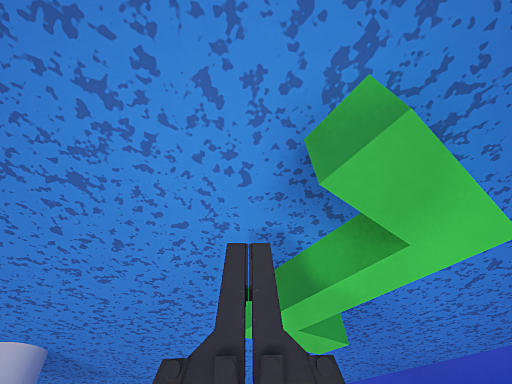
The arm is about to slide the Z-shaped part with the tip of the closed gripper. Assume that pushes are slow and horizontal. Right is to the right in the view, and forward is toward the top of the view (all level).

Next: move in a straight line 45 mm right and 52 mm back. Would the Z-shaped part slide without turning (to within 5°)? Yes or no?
No
